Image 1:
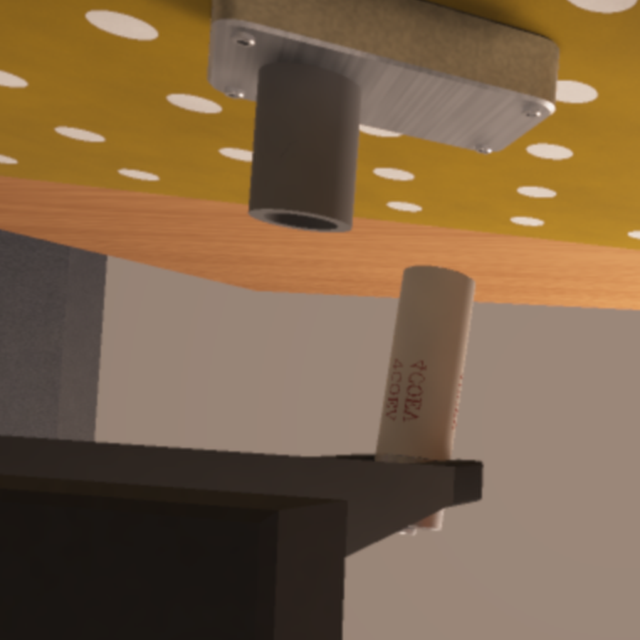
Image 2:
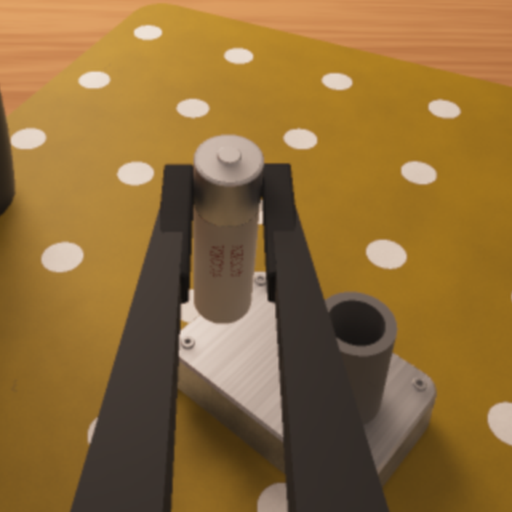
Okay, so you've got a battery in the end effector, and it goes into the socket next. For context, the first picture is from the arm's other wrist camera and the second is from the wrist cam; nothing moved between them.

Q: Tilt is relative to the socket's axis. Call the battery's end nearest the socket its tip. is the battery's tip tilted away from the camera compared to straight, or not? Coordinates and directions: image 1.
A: yes
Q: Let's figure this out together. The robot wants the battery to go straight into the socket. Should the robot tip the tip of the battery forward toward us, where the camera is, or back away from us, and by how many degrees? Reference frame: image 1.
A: Forward toward us, 7 degrees.
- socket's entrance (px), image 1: (301, 221)
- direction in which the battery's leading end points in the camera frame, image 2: [-0.04, 0.74, 0.67]
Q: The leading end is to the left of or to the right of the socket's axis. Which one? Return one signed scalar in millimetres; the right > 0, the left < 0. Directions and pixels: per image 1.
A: +28.1
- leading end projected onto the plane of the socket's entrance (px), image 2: (221, 329)
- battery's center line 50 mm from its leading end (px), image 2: (229, 158)
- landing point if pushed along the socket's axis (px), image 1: (444, 222)
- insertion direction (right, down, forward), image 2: [-0.04, 0.83, 0.55]
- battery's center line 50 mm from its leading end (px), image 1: (403, 526)
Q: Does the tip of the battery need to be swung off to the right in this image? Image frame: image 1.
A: No.
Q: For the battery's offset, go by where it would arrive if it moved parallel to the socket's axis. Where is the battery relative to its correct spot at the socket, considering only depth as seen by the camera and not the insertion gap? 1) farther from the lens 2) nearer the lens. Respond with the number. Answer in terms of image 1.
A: 2
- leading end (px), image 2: (222, 299)
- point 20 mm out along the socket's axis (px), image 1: (294, 315)
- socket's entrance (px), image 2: (356, 322)
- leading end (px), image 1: (440, 276)
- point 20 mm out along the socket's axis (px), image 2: (366, 266)
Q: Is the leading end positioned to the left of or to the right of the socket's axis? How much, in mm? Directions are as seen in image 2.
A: left, 33.8 mm
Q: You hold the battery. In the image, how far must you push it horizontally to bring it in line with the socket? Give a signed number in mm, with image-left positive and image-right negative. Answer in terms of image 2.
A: -33.8 mm
